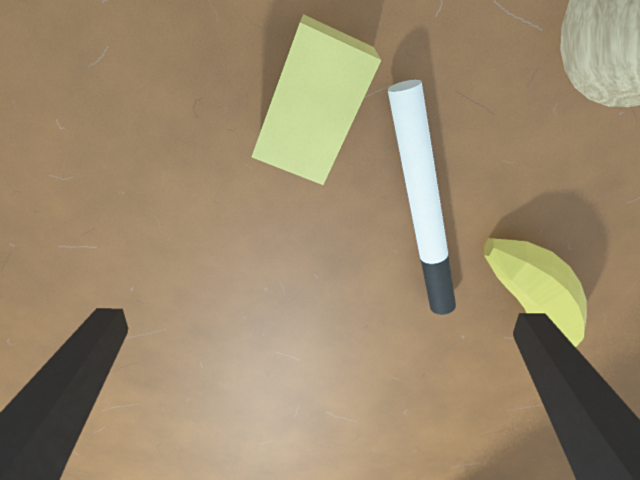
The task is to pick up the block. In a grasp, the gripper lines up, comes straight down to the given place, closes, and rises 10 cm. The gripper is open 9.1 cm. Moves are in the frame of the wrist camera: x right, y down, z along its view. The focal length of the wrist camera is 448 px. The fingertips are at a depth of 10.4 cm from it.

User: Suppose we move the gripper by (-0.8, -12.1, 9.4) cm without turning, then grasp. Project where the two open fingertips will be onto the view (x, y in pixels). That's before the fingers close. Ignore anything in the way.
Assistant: (198, 8) and (404, 10)

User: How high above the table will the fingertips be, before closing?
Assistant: 0.5 cm

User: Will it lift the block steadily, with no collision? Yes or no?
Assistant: No

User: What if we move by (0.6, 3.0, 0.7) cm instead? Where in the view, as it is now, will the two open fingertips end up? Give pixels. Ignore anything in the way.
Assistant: (162, 433) and (526, 437)

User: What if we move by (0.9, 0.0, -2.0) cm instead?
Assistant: (129, 336) and (610, 342)

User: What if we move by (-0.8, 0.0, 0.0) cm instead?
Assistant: (92, 318) and (482, 322)
